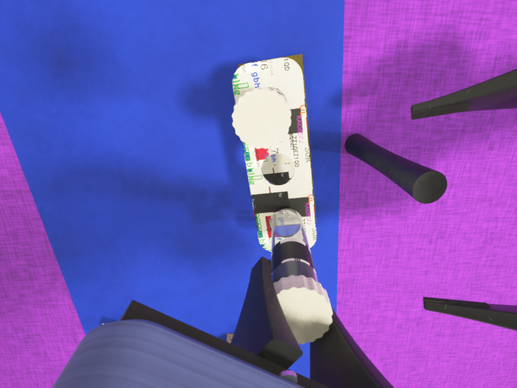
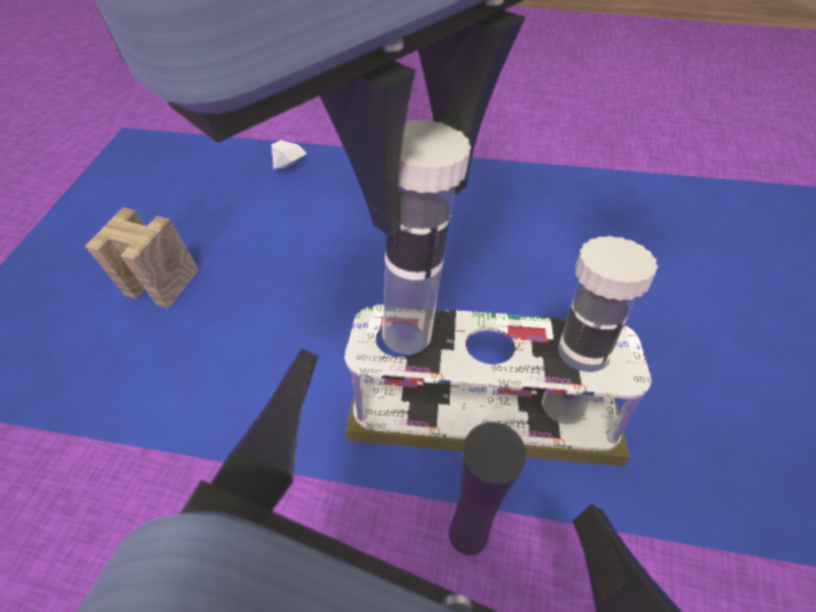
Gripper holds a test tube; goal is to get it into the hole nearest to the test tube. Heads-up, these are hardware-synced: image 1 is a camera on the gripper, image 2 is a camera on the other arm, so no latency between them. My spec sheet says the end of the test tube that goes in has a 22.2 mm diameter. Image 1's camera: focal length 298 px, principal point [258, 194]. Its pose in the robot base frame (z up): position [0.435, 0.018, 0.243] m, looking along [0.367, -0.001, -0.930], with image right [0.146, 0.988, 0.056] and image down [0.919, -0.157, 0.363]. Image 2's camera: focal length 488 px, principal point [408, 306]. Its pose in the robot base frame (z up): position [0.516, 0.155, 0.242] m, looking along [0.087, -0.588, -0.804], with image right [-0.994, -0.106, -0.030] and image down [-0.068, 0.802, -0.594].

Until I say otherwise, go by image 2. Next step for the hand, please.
Tilt the test tube's rear end 4° left and 5° away from the camera, pivoting on its leading end. Shift the test tube 3.1 mm left and 2.7 mm away from the camera. Then guide it straight in.
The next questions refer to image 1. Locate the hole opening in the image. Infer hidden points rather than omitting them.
[284, 224]
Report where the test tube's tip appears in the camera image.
[287, 222]
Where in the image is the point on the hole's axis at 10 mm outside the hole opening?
[284, 230]
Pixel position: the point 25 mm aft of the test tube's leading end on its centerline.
[289, 237]
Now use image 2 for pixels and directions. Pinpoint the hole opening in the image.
[399, 338]
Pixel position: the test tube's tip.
[406, 335]
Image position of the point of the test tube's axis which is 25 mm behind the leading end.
[410, 299]
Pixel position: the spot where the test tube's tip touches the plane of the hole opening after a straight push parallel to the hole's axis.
[406, 342]
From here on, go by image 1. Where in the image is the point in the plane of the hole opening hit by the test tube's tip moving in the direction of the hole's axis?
[287, 219]
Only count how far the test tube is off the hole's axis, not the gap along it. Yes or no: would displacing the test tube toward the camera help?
No
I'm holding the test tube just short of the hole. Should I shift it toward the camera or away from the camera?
I should shift it away from the camera.
